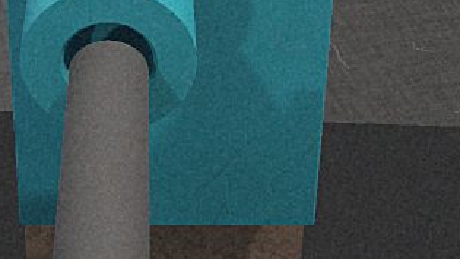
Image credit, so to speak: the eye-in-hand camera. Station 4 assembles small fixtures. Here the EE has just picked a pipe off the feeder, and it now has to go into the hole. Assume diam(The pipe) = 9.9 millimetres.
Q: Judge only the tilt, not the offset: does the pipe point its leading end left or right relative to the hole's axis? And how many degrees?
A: 0°

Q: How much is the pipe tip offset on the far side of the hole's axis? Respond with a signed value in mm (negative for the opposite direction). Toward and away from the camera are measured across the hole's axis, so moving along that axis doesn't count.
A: +1

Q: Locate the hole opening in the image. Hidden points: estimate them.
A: [108, 62]

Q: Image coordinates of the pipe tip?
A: [108, 73]

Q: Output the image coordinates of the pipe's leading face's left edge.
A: [68, 71]

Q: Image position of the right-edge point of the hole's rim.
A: [153, 64]

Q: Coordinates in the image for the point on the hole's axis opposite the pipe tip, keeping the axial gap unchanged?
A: [108, 69]

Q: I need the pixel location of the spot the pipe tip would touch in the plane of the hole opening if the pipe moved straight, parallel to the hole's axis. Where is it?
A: [109, 66]

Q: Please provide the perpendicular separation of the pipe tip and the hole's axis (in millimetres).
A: 1
